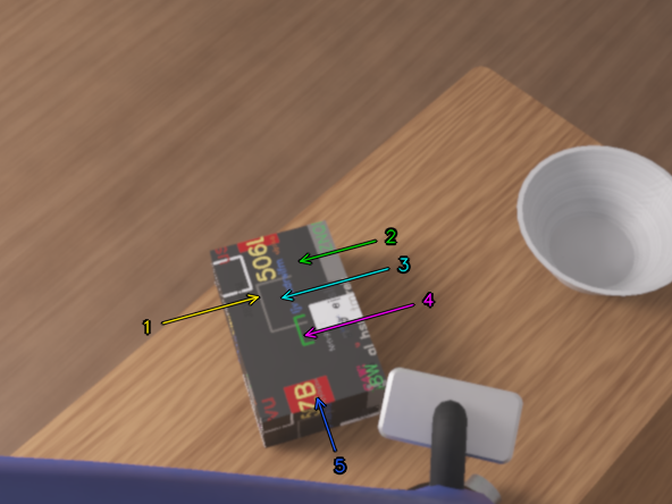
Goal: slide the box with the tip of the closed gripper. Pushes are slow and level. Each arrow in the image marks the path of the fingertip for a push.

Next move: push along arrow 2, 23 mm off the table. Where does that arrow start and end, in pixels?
From (375, 240) to (300, 261)

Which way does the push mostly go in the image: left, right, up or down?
left

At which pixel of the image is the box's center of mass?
(296, 330)

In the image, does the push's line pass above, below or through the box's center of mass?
Above it

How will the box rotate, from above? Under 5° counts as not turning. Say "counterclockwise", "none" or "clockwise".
counterclockwise
